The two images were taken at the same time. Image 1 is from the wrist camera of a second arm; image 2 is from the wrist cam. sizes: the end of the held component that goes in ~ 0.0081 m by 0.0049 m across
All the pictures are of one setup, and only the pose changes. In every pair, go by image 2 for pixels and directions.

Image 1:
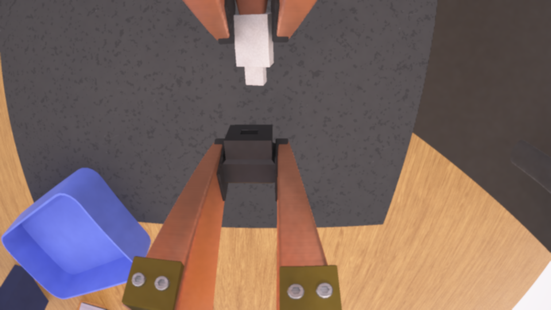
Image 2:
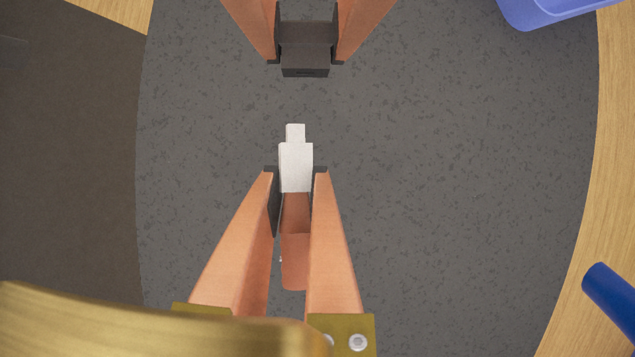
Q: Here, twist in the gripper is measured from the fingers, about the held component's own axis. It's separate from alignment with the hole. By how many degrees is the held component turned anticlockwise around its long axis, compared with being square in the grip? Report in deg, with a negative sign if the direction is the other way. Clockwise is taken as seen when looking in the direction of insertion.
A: -18

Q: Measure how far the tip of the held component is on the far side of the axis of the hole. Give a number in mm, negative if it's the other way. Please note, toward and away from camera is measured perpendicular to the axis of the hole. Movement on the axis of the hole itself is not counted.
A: -3
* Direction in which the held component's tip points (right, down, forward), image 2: [-0.02, -1.00, 0.01]

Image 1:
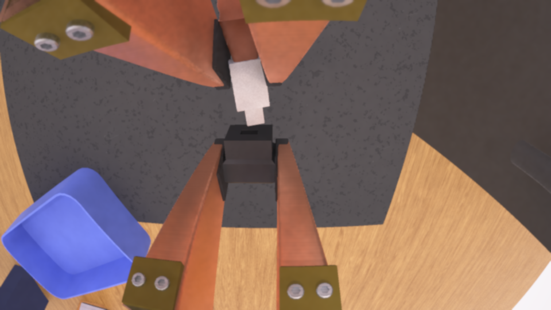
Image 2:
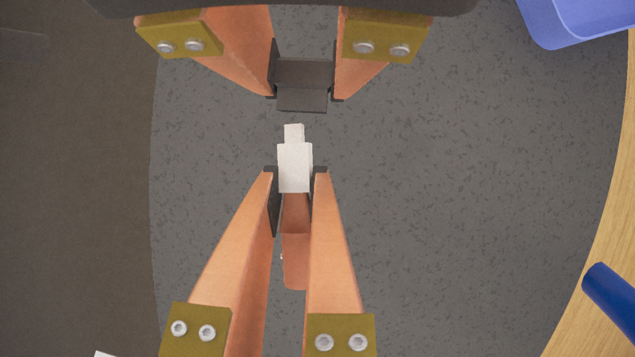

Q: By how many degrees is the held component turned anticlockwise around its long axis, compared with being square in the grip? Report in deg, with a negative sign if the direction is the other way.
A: +11

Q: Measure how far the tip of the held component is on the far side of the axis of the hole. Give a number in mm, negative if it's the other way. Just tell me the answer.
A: -2
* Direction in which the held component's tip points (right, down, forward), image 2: [-0.03, -1.00, -0.02]

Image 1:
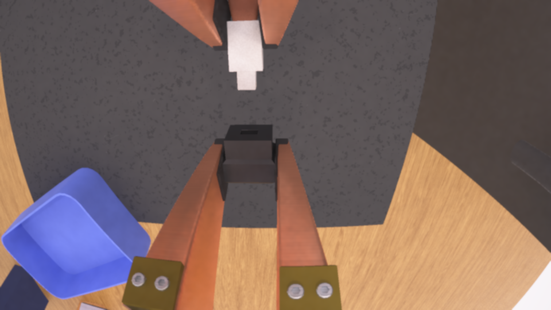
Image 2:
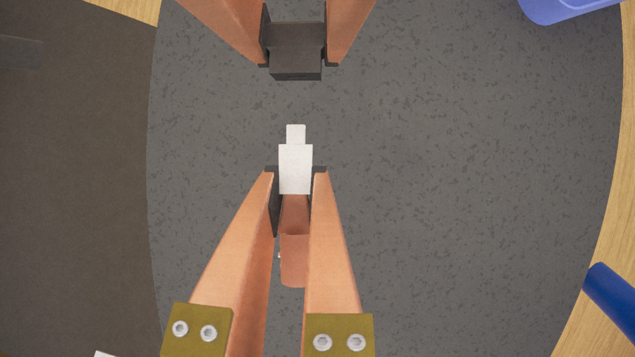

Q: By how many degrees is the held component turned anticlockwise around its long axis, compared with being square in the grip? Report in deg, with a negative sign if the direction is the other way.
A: 0

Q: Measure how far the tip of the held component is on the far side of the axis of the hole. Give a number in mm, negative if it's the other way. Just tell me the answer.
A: 0
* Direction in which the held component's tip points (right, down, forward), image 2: [0.01, -0.99, -0.12]

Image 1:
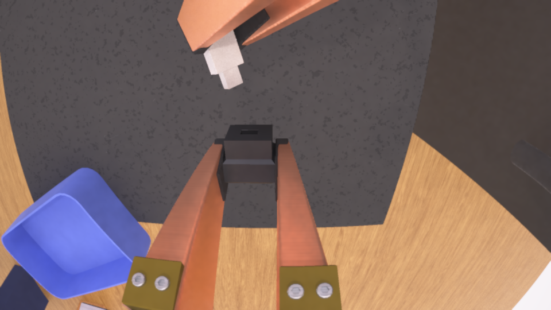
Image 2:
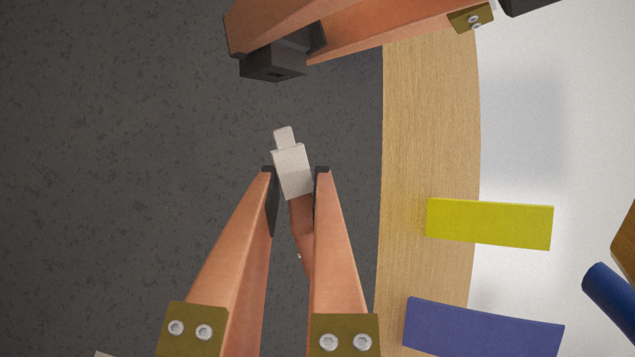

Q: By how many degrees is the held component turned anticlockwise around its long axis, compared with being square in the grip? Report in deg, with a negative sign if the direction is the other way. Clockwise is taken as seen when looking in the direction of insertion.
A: -19

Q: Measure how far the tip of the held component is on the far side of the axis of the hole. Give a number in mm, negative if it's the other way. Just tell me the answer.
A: +8
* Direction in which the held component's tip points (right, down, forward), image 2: [-0.23, -0.93, -0.28]

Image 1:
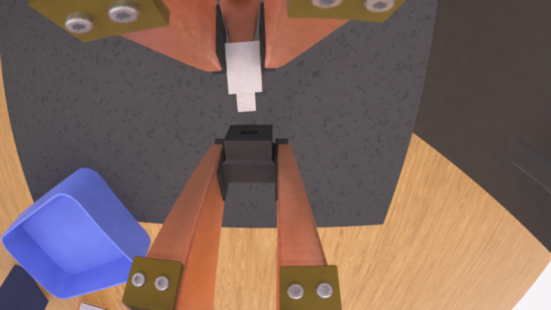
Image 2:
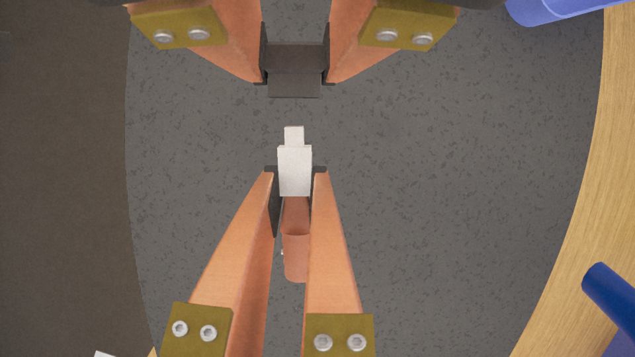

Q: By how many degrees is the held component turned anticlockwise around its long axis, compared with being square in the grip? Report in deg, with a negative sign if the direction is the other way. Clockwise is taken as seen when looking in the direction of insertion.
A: 0

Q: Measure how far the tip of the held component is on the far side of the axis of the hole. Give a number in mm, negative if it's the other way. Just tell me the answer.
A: -4
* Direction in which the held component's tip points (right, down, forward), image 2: [-0.01, -0.96, -0.26]

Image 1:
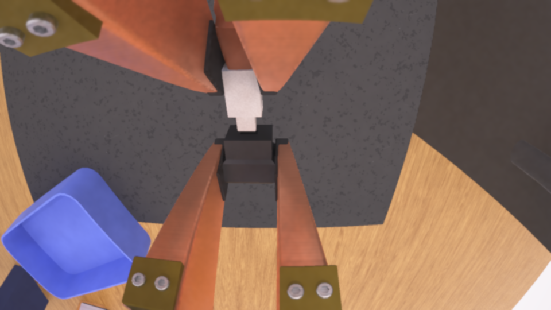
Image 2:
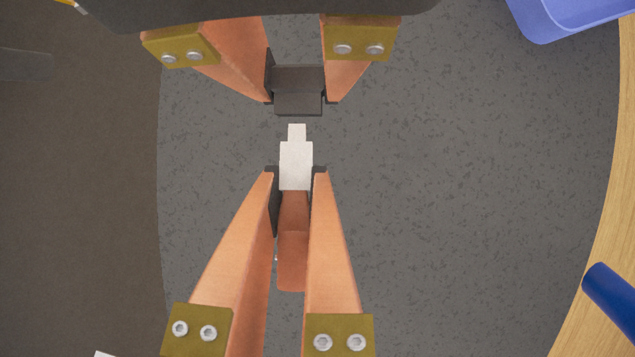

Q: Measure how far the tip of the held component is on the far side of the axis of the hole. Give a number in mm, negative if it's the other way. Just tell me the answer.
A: -7
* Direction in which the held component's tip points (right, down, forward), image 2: [0.01, -0.99, 0.14]
